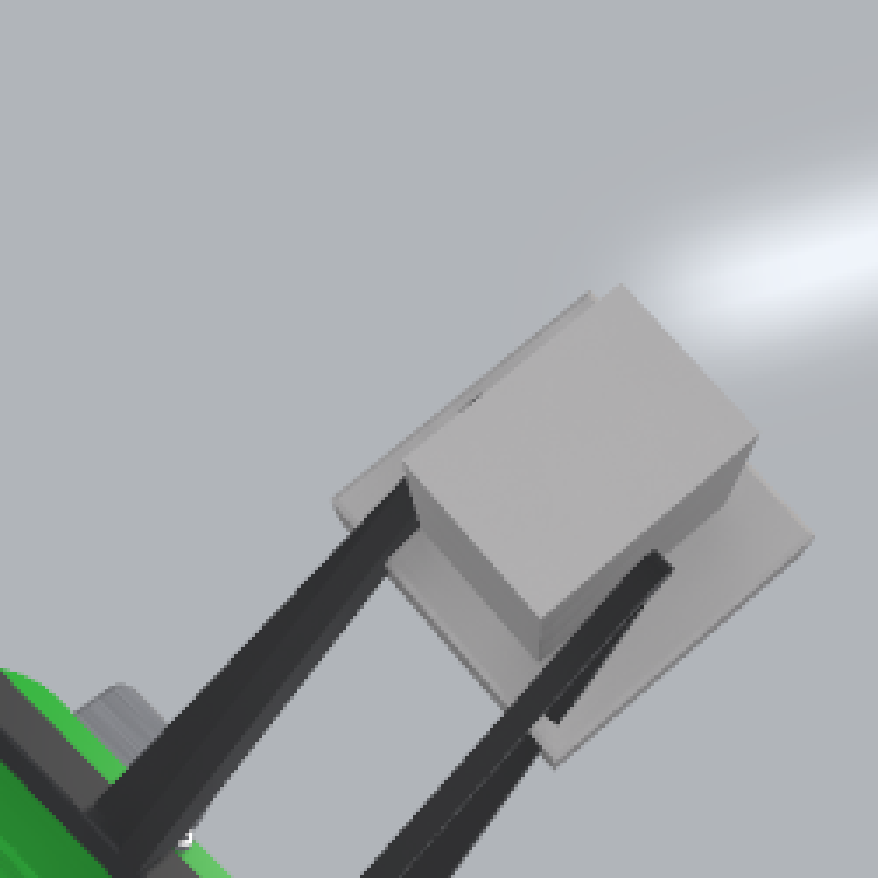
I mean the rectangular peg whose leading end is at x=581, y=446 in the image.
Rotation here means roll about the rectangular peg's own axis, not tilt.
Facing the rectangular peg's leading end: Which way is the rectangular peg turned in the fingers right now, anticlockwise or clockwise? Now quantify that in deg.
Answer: 5.0° clockwise
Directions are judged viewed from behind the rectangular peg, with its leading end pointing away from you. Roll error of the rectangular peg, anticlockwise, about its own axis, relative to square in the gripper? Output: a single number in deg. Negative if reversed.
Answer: 5.0
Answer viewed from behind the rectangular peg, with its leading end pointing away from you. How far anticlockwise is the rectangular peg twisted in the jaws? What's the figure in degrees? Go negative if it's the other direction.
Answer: 5.0
